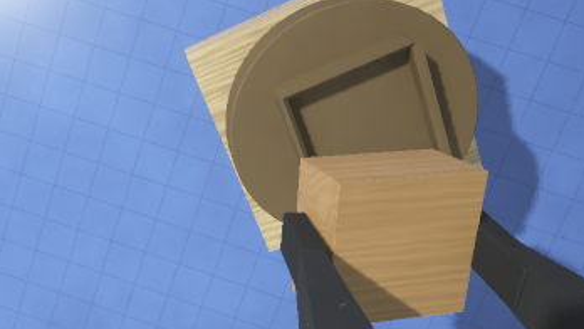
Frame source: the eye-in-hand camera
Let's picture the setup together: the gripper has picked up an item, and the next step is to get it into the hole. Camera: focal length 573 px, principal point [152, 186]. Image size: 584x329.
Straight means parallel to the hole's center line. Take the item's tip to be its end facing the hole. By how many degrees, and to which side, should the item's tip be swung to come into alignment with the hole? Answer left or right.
10.7 degrees, right
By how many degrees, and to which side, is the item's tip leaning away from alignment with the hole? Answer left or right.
10.7 degrees, left
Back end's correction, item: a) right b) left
b
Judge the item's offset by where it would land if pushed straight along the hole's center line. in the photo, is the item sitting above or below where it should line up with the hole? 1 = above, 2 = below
2
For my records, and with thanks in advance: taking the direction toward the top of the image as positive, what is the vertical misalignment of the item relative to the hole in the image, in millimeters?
-17 mm
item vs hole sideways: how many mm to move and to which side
12 mm, right
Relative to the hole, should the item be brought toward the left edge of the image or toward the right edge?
It should be brought toward the right edge.
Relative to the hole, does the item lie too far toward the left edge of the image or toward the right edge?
It lies too far toward the left edge.
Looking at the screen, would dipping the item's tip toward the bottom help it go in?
No
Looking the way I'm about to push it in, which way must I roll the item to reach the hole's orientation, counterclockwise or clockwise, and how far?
Counterclockwise, 23.8°.
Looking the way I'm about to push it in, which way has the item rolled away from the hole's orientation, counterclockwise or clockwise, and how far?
Clockwise, 23.8°.
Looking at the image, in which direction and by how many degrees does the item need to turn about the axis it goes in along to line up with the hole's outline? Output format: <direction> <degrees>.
counterclockwise 23.8
